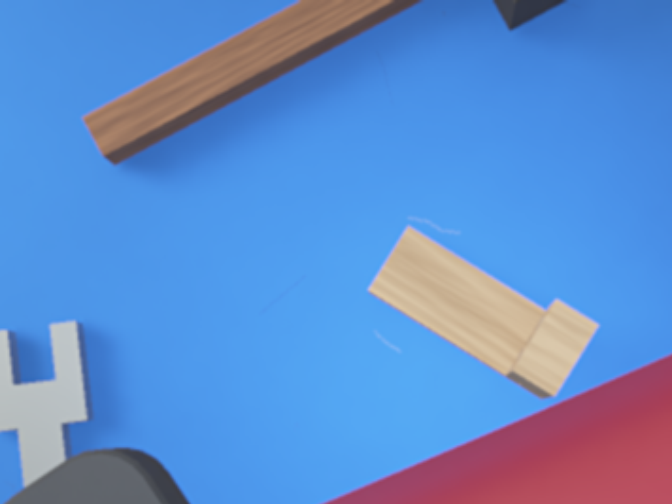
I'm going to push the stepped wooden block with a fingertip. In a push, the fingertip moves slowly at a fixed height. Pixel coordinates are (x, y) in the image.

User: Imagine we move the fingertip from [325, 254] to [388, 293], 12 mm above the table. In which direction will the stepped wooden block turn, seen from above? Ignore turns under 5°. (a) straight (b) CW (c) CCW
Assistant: a
